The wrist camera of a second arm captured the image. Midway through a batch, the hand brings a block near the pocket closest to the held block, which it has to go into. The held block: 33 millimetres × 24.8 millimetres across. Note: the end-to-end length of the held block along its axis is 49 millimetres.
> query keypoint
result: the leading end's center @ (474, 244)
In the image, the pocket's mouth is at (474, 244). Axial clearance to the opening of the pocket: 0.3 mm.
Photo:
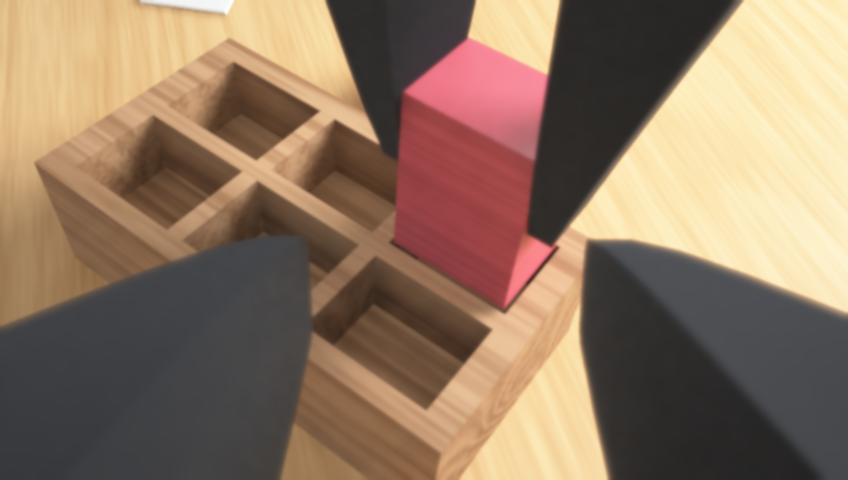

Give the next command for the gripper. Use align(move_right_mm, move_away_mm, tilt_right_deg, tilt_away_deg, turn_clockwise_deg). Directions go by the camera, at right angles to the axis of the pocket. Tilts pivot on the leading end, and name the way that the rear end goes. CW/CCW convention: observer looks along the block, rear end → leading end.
align(0.1, 0.1, 0, 0, 0)

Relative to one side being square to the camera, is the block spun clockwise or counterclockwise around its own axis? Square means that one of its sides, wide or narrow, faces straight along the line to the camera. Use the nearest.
clockwise

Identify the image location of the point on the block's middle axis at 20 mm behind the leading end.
(484, 190)

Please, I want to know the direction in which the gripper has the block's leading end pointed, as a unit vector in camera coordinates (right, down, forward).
[-0.05, 0.64, 0.77]

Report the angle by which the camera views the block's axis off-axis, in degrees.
40

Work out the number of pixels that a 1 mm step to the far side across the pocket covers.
3.0

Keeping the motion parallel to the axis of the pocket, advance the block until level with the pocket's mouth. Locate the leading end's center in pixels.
(474, 245)

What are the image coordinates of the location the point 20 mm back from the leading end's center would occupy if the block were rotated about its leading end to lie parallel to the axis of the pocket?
(485, 190)

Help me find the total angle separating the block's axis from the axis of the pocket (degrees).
0
